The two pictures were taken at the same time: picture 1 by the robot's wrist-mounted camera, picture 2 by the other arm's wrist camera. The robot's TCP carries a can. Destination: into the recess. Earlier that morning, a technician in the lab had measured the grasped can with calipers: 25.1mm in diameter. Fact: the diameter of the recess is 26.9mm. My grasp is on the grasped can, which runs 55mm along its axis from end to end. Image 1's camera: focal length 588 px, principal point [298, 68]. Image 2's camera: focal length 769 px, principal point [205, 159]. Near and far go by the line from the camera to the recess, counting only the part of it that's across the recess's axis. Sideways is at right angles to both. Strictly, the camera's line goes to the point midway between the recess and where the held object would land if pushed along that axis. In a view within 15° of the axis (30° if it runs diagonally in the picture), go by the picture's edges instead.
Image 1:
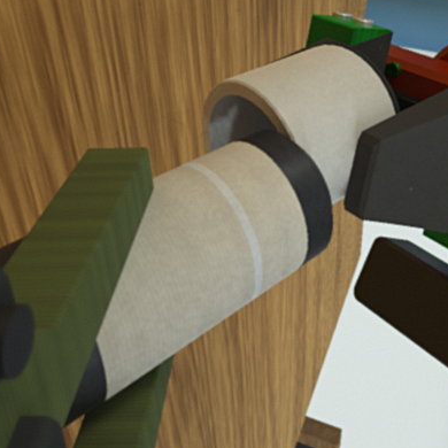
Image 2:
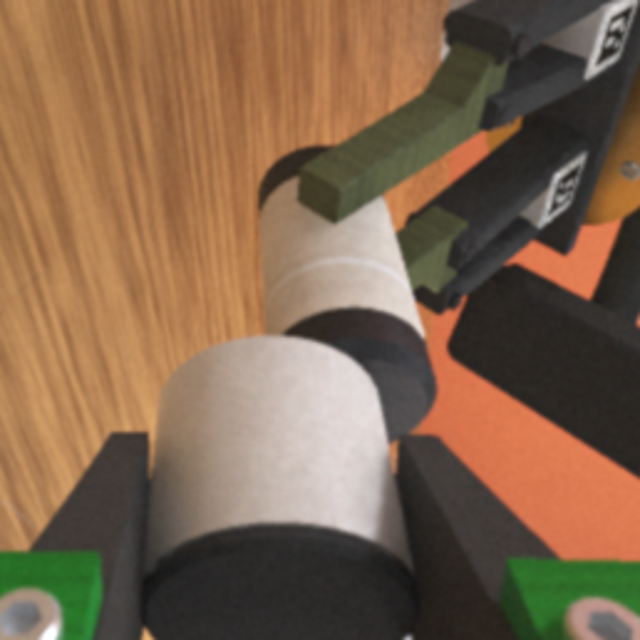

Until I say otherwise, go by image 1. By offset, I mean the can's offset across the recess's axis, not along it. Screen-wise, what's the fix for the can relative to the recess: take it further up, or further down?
Take it further up on the screen.

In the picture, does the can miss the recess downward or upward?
It misses downward in the picture.

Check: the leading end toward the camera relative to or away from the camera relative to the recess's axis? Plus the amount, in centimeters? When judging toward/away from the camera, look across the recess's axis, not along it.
0.92 cm toward

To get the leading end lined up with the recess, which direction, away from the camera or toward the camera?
away
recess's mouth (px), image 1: [248, 158]
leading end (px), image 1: [292, 188]
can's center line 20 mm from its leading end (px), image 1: [204, 237]
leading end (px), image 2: [354, 407]
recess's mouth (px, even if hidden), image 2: [267, 411]
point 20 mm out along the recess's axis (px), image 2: [262, 314]
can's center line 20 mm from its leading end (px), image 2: [338, 311]
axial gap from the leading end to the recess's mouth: 0.01 cm
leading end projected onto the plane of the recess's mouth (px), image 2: [354, 408]
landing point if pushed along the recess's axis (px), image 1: [292, 188]

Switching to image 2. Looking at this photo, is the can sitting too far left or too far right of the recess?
It's sitting too far right.
